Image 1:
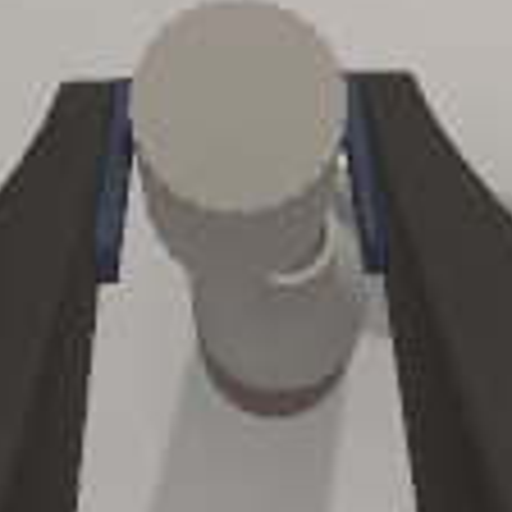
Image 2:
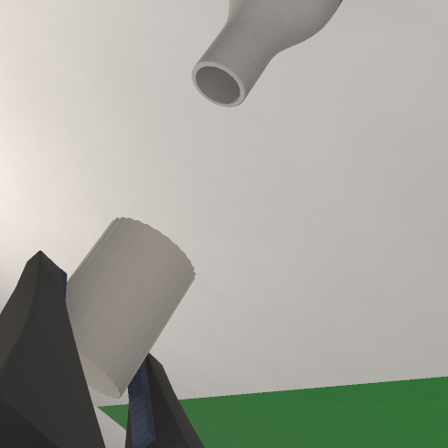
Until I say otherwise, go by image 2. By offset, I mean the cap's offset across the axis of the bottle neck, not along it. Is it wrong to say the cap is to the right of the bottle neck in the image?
No
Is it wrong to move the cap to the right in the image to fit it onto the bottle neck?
Yes
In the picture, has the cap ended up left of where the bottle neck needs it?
No
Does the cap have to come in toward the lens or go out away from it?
out
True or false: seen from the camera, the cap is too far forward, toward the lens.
True
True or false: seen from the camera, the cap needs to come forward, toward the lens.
False
